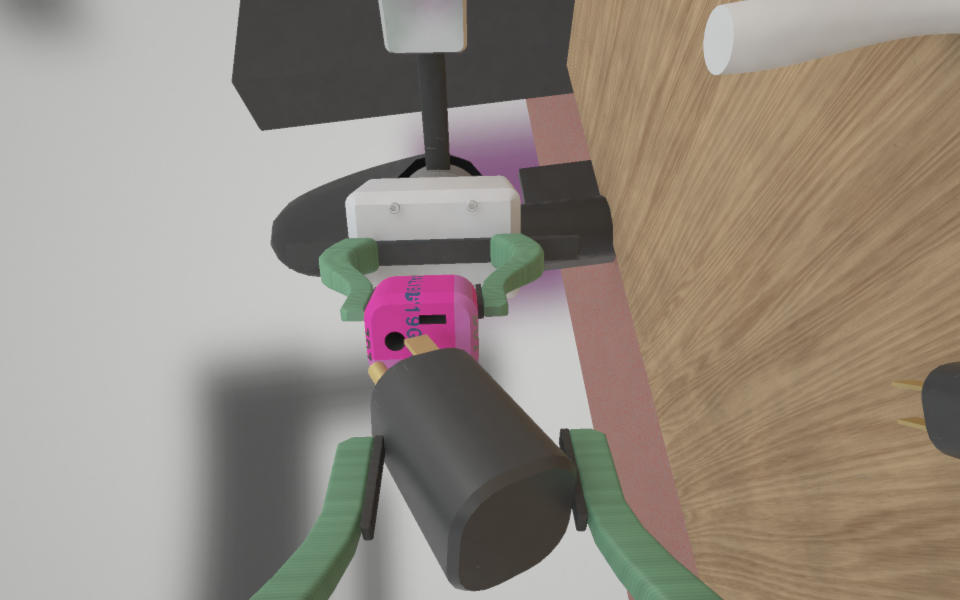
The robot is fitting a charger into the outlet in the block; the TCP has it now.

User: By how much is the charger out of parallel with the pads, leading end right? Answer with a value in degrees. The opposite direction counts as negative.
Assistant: -27

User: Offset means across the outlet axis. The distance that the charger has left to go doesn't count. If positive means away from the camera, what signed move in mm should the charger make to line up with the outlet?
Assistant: -2.6 mm

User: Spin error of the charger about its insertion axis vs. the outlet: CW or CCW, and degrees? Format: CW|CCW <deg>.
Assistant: CW 2

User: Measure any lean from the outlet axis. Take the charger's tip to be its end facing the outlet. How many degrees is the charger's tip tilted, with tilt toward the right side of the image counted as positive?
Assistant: -29°

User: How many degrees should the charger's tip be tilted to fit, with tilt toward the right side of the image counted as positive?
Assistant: 29°

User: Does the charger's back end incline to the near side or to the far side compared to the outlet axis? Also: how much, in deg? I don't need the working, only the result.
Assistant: Far side, 2°

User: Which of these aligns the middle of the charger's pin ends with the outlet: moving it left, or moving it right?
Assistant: Right

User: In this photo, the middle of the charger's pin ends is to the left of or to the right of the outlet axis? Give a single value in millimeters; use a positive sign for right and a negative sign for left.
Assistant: -3.6
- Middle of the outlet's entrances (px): (415, 340)
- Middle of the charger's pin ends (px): (397, 362)
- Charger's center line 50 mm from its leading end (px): (492, 494)
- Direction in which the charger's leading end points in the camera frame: [-0.49, -0.41, 0.77]
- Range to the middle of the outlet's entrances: 15.4 cm
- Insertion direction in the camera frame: [-0.03, -0.32, 0.95]
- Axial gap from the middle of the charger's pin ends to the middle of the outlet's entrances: 10.7 mm
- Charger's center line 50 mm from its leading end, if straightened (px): (365, 487)
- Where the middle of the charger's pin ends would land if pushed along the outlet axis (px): (401, 346)
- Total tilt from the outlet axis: 29°
